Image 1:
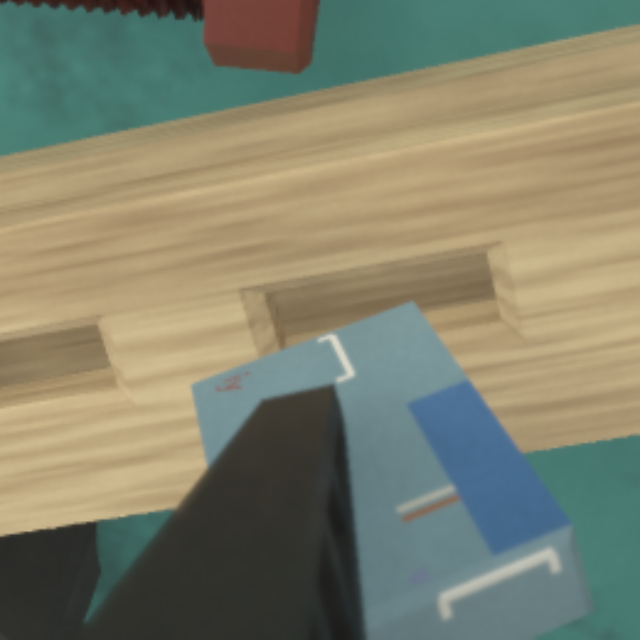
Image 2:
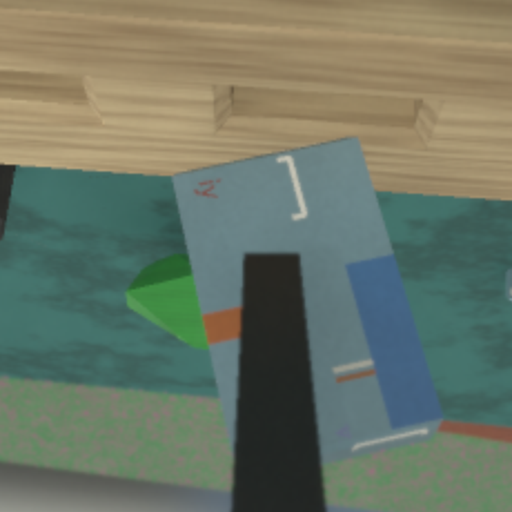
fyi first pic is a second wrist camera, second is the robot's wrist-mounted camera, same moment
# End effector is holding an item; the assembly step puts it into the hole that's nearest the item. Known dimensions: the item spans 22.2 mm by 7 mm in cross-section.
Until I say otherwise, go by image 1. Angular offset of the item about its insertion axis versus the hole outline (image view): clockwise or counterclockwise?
counterclockwise
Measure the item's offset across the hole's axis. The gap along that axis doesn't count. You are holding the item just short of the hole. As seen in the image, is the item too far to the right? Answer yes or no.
No
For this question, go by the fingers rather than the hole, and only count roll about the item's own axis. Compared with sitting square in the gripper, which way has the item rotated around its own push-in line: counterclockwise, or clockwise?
It has rotated counterclockwise, by 2 degrees.
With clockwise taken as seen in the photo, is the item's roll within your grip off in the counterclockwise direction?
Yes
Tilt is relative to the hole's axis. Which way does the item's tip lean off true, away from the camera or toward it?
Away
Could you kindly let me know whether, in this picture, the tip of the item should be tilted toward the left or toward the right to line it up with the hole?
The tip should be tilted toward the right.
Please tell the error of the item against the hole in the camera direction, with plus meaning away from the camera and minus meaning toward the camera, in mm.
+2.1 mm
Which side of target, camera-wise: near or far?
Far.
